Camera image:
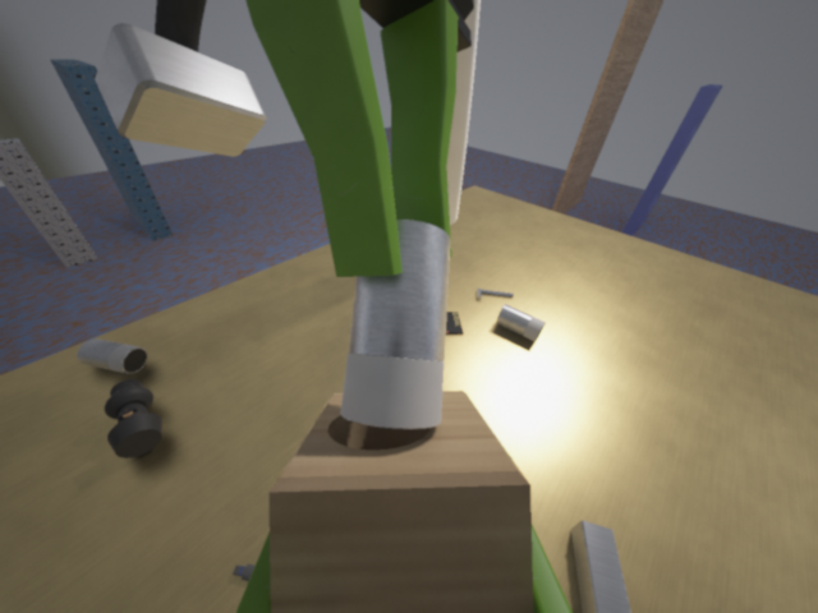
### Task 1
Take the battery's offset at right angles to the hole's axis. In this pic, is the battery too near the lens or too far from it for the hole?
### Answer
Too near
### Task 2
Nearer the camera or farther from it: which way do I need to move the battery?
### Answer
Farther from it.
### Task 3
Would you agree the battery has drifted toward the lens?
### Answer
Yes
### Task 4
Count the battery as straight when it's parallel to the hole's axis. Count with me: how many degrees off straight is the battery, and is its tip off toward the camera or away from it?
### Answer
11.7 degrees, toward the camera.
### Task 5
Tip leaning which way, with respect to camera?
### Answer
Toward the camera.
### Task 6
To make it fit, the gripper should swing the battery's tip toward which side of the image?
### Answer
Right
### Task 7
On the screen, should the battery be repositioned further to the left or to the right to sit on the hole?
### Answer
It should be repositioned further to the left.
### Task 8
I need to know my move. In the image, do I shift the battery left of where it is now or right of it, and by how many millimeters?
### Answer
Left of it, 2.9 mm
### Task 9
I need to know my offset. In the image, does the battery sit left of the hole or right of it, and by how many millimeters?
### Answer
Right of it, 2.9 mm
